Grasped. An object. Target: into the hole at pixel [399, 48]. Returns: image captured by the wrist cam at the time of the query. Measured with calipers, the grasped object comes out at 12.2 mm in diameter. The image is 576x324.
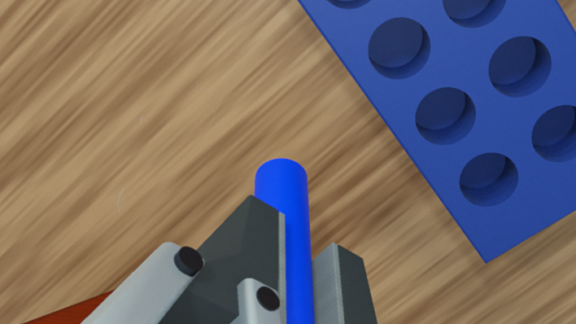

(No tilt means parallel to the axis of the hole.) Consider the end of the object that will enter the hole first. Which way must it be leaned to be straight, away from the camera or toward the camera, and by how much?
Away from the camera, 18°
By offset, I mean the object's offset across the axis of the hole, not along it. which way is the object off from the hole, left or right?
left
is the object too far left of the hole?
yes
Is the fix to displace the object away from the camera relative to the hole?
No
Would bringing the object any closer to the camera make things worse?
No
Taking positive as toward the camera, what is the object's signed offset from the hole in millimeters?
-24.9 mm
